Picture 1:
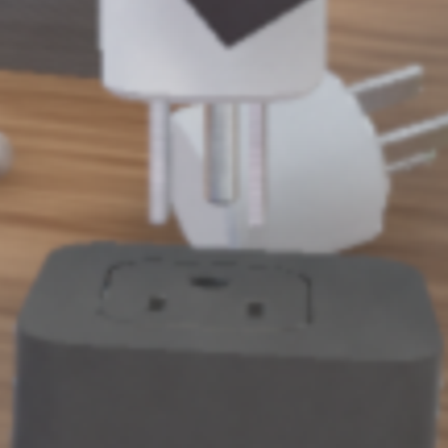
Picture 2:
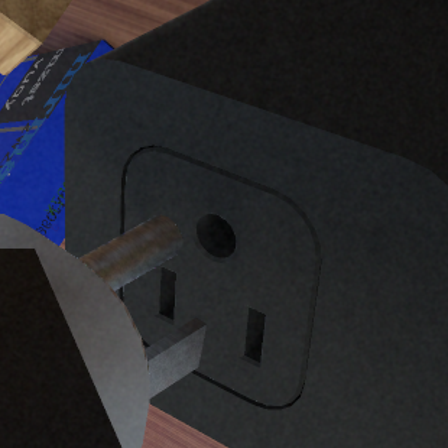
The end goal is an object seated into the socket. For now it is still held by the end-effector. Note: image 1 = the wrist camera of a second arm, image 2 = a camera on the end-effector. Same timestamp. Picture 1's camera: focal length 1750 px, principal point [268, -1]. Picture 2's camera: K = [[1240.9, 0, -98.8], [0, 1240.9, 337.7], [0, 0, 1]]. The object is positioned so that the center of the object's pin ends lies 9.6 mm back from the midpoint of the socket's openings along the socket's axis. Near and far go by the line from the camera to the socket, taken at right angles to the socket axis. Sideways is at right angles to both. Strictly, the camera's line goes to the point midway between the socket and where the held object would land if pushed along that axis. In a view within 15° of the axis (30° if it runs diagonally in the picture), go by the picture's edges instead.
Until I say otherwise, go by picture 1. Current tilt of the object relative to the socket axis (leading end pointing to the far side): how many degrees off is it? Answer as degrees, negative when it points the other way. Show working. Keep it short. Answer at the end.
If it were straight, the object would be seen about 76° from end-on
It's seen about 77° from end-on
Its rear end leans 77 - 76 = 1° to the far side, so its leading end points to the near side
Answer: -1
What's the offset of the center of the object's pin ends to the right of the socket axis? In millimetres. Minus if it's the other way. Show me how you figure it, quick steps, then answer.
Leading end at [215, 211], socket at [207, 293]
Gap along the axis ≈ 9.6 mm
Pushed straight in, it lands at [211, 281]
Its miss has a component of 3.7 px right
Scale that way ≈ 7.56 px/mm
Offset = 3.7 / 7.56 = 0.5 mm
Answer: 0.5
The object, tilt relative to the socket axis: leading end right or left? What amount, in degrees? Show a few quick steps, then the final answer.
Leading end at [215, 211]
20 mm back along its center line: [215, 63]
If it were straight, that would be at [223, 63]
The difference has a component of 7.8 px left
At about 7.59 px/mm, that's 7.8 / 7.59 = 1.0 mm
Its rear end leans asin(1.0 / 20) = 3° that way, so its leading end points right
Answer: right, 3°
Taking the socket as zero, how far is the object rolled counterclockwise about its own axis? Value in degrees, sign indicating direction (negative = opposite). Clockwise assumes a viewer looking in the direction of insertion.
-6
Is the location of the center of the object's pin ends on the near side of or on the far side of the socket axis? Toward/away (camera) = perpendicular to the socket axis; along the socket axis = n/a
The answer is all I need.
far side
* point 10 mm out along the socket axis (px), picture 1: [211, 219]
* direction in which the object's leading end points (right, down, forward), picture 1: [0.00, 0.99, 0.11]
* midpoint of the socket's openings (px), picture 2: [210, 279]
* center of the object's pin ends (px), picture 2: [162, 276]
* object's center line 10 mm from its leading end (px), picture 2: [97, 314]
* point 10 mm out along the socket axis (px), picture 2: [155, 317]
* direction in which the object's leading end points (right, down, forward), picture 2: [0.78, -0.43, 0.46]
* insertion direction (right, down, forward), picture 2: [0.75, -0.45, 0.49]
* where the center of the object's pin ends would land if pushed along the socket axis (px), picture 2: [216, 240]
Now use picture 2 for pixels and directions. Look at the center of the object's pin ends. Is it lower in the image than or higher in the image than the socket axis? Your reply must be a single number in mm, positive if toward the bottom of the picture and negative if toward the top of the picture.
-3.4
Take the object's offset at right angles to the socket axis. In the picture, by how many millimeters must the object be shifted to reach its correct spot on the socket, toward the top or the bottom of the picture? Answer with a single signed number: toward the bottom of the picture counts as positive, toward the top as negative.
+3.4 mm
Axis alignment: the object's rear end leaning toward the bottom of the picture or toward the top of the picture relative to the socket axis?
up
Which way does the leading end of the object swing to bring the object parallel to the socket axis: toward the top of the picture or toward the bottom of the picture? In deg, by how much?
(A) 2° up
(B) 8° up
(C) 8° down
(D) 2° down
A
